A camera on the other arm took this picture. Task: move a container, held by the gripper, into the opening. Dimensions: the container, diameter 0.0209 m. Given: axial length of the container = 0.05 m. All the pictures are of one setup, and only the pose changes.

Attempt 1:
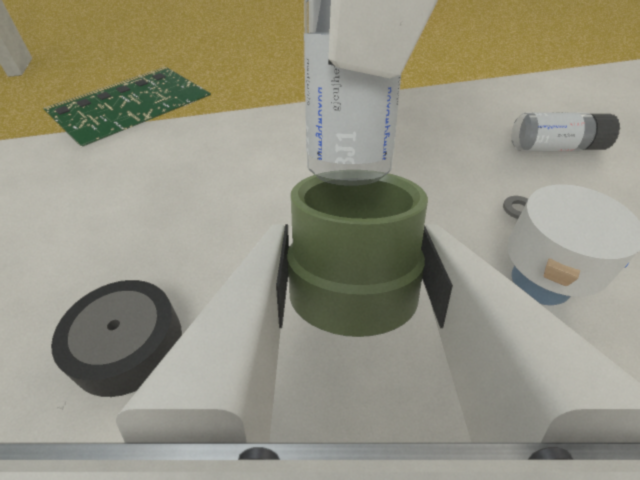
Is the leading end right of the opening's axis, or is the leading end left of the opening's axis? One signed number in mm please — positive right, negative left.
-3
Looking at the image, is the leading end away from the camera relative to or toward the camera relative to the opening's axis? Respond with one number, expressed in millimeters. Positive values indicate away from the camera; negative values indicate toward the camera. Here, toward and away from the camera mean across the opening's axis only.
-1
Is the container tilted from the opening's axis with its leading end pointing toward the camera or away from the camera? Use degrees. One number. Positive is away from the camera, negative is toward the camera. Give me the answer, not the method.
-0.4
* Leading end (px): (348, 173)

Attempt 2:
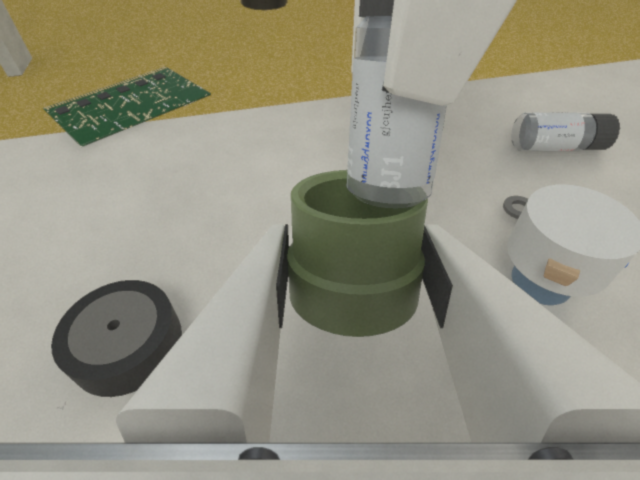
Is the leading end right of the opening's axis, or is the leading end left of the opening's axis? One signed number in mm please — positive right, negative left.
7
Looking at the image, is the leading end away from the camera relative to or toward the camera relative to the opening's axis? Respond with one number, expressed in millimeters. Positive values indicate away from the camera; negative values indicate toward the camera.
-2
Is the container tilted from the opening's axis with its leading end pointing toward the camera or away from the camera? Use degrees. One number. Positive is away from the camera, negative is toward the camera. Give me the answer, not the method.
-1.5
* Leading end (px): (388, 194)
